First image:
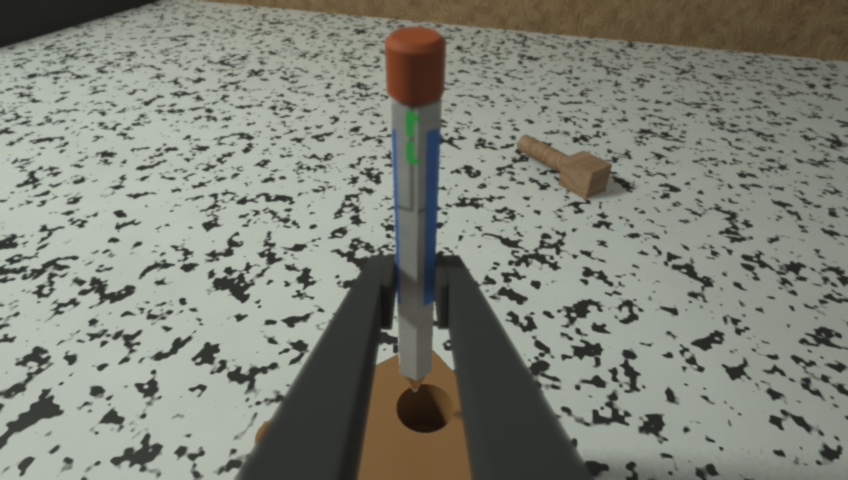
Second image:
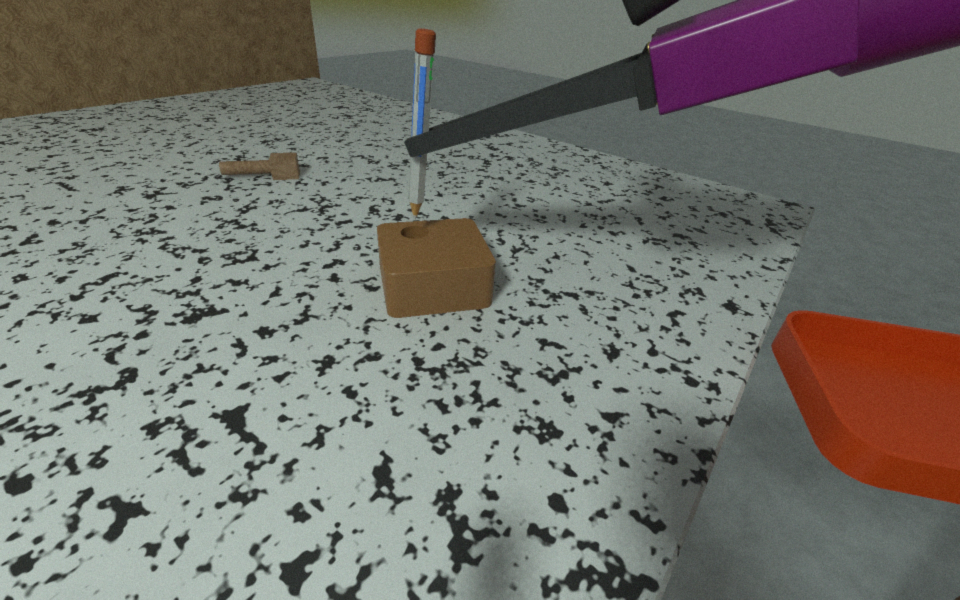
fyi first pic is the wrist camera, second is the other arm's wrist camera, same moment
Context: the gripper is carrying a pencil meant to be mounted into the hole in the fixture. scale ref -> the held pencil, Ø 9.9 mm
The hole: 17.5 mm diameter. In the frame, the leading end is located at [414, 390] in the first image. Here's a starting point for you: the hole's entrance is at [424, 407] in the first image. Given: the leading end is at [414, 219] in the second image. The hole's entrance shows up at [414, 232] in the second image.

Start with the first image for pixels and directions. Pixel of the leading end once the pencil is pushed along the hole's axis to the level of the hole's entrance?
[414, 413]
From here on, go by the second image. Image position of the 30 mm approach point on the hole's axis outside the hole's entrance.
[413, 186]
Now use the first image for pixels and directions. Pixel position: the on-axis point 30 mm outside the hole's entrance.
[426, 339]
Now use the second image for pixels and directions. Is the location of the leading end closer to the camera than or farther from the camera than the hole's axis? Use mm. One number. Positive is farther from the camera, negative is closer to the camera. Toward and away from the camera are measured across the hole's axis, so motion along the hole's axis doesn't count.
-3.7
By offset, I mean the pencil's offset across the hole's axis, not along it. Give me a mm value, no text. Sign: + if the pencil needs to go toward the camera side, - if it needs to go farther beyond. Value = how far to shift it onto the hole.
-3.7
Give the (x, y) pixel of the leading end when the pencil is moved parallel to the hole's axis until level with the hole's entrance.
[415, 234]
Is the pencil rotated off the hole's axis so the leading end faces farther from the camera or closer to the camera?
Farther
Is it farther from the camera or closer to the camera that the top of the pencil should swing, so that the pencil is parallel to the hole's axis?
Farther
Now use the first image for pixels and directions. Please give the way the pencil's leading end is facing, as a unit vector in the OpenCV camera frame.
[-0.01, 0.75, 0.66]
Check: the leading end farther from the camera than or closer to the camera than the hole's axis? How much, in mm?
Closer, 2.2 mm
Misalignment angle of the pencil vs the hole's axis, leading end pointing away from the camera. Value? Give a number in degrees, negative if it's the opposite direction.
5.1
